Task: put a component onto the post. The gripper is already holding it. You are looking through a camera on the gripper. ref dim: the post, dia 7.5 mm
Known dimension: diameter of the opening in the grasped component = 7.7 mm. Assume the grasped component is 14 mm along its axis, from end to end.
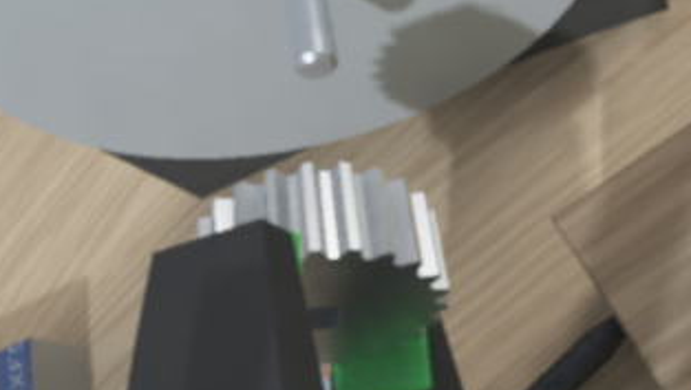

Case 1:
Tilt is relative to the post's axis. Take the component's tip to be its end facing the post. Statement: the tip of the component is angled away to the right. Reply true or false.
true
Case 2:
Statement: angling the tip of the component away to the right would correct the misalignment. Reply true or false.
false
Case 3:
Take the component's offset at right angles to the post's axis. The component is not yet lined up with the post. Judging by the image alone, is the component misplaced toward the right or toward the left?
Toward the left
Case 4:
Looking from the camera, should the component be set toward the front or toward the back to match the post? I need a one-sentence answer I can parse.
It should be set toward the front.
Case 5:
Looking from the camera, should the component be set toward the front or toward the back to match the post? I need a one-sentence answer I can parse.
It should be set toward the front.
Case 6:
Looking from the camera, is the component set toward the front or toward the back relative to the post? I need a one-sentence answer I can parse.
It is set toward the back.
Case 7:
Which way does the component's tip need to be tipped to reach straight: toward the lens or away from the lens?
Toward the lens, by 9°.
